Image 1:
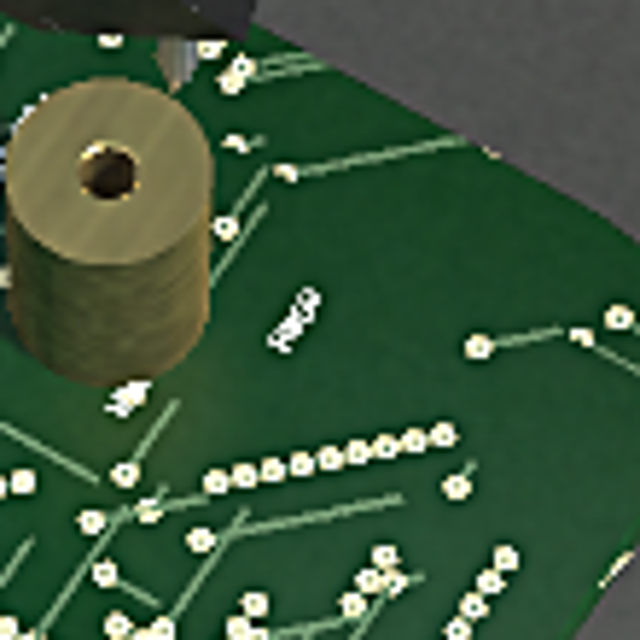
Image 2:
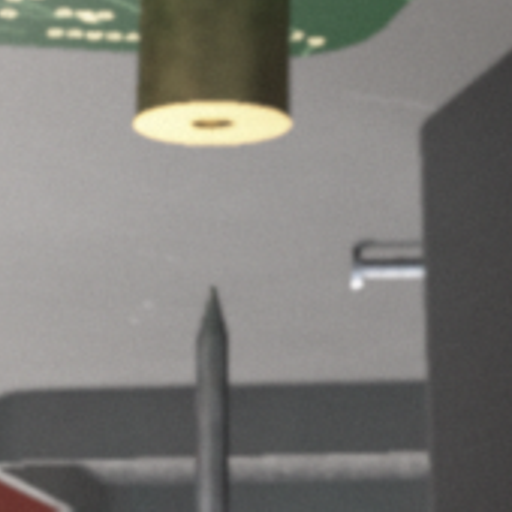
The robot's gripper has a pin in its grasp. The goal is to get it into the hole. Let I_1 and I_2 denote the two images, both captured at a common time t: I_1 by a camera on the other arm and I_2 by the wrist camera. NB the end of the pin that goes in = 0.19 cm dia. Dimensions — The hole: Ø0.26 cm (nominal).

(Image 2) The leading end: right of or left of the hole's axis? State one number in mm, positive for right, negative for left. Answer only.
0.2
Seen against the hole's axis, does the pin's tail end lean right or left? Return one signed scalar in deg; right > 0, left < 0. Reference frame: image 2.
1
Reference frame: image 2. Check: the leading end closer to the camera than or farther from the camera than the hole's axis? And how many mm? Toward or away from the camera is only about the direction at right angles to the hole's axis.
farther, 3.0 mm
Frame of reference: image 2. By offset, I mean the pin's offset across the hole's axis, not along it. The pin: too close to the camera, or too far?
Too far
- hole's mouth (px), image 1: (108, 171)
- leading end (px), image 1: (174, 89)
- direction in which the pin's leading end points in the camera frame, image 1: [-0.03, 0.36, 0.93]
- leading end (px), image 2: (213, 285)
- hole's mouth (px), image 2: (213, 124)
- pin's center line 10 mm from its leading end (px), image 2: (212, 469)
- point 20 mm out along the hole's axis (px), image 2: (204, 487)
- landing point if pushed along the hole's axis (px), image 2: (216, 136)
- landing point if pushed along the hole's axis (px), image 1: (173, 188)
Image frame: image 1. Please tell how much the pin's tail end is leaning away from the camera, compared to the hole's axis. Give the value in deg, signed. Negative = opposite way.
0
